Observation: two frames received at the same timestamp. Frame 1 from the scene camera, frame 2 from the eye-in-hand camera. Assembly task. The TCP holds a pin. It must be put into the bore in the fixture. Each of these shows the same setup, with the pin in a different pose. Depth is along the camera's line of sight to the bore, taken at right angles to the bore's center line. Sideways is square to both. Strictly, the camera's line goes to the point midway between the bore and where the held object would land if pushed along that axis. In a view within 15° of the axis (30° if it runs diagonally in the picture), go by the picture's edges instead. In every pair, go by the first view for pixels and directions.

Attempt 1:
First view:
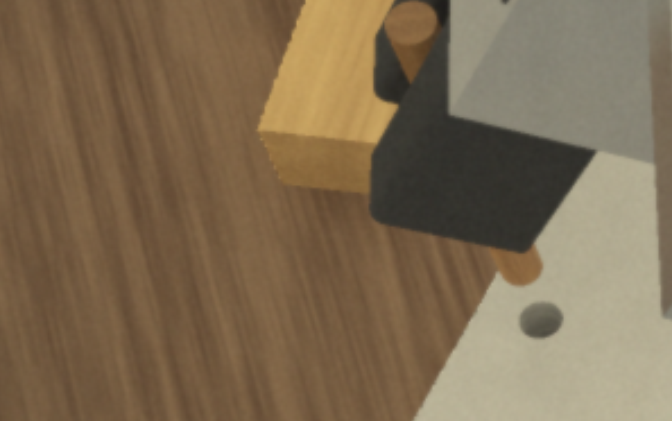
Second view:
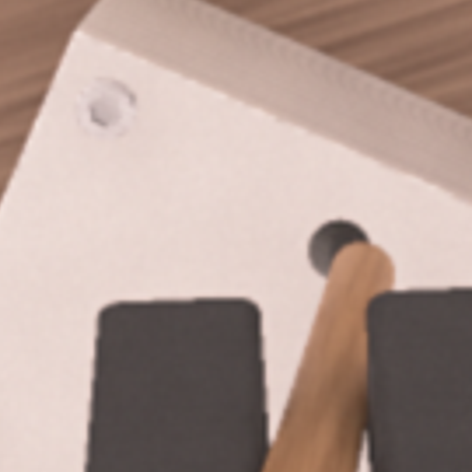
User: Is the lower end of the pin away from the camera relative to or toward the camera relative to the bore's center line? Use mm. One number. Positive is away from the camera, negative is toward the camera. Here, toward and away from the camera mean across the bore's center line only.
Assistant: 2.0

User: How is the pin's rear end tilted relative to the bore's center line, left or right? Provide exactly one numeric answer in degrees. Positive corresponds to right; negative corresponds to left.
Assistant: -3

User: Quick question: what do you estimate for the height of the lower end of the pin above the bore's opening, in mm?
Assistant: 10.6 mm

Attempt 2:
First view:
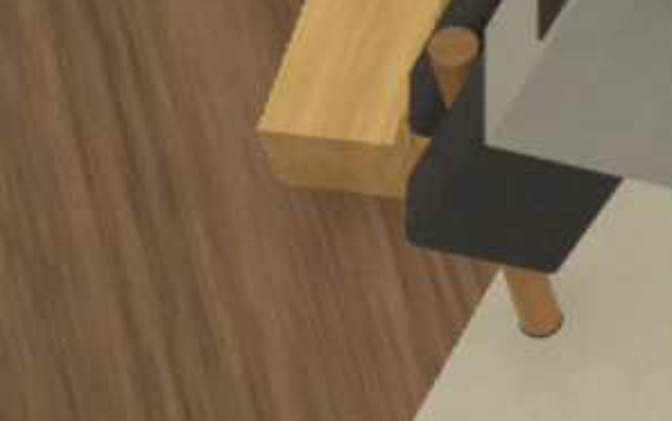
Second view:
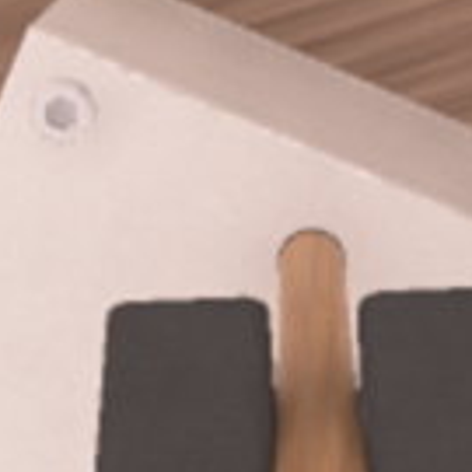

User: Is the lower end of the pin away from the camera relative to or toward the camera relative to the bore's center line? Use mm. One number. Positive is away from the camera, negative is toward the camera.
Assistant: 0.0

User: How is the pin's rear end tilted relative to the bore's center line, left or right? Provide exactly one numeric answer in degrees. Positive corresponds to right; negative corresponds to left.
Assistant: 0

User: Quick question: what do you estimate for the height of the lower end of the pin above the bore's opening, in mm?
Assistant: 0.5 mm

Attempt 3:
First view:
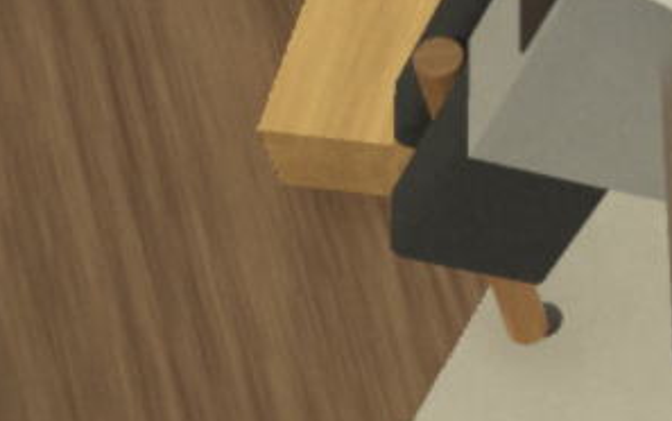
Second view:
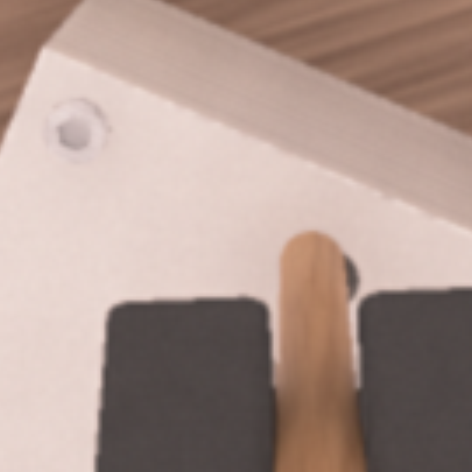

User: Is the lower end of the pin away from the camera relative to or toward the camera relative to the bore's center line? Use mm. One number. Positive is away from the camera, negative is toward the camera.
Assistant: -0.6

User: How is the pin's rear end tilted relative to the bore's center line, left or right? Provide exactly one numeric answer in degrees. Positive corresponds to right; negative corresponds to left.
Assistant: 0

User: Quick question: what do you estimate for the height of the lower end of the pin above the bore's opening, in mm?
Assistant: 0.1 mm

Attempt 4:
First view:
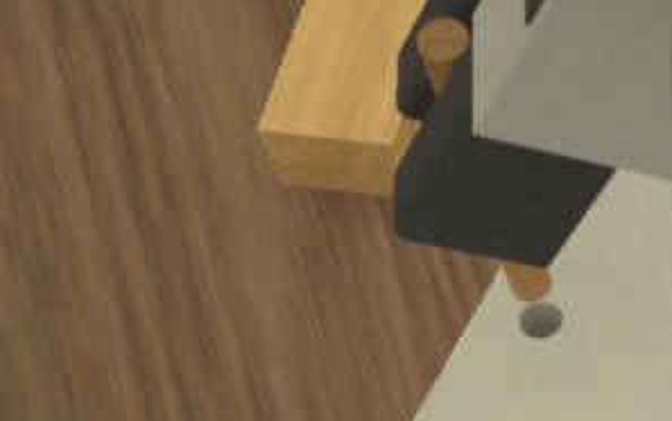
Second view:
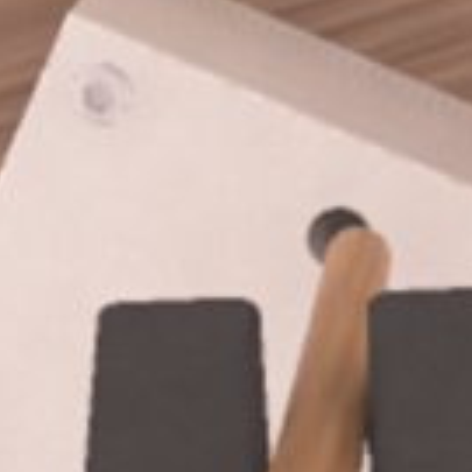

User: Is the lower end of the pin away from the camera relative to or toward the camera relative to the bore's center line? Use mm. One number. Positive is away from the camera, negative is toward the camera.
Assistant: 1.5

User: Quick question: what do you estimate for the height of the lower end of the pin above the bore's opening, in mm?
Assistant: 6.9 mm

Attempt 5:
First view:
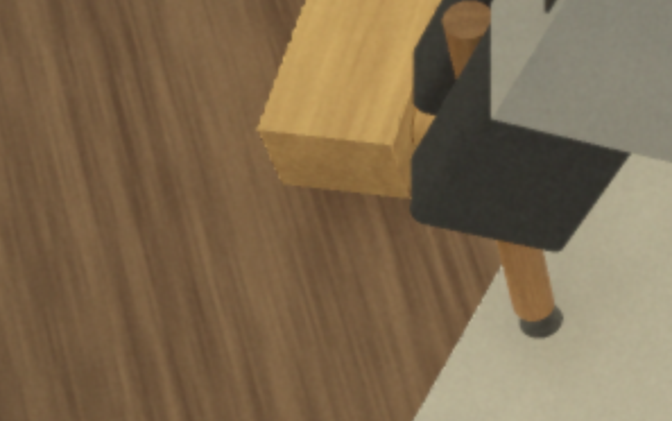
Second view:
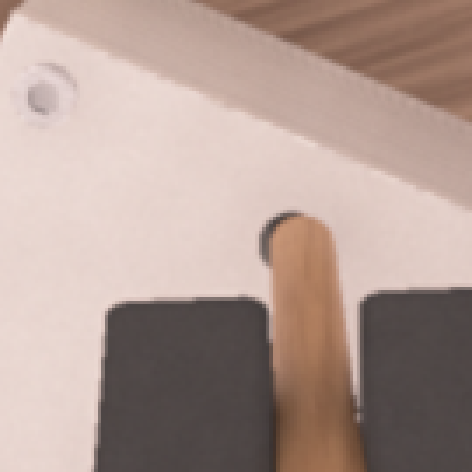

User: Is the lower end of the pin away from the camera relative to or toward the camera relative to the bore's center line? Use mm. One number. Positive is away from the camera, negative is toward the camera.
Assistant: 1.1

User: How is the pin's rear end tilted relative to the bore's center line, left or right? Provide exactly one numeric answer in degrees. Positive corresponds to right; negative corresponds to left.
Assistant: 3

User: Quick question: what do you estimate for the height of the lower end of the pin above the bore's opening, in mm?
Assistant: 2.7 mm

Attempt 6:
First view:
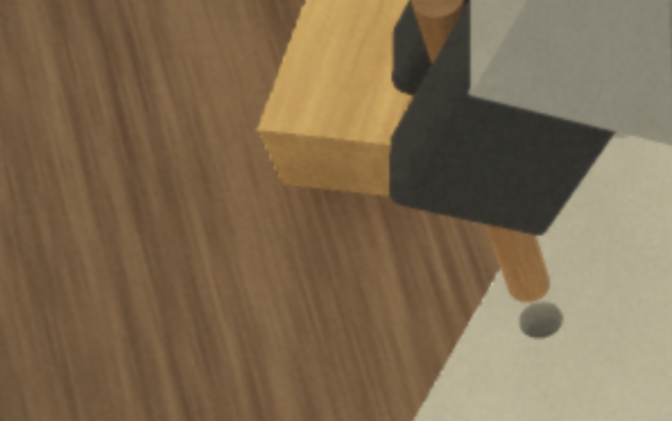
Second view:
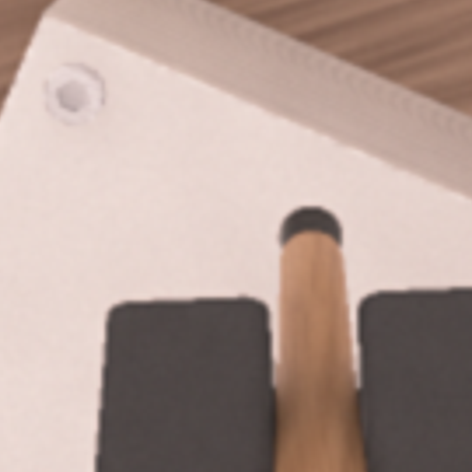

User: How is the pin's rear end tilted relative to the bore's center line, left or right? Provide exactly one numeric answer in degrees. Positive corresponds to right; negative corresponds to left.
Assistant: 0

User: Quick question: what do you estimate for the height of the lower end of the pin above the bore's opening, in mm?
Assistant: 9.0 mm
